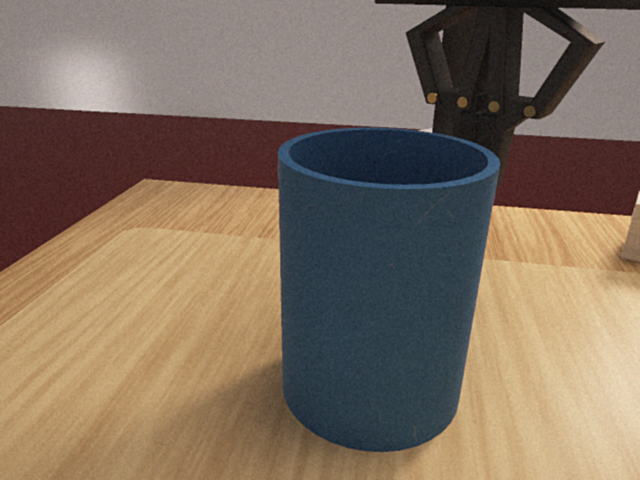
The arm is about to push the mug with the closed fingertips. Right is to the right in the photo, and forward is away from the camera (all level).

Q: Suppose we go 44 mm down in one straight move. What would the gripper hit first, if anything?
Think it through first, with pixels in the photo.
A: Path of the gripper's tip: (475, 183) to (462, 263)
Height above the table: 66 mm to 22 mm
Nothing is in the way.
Answer: Nothing
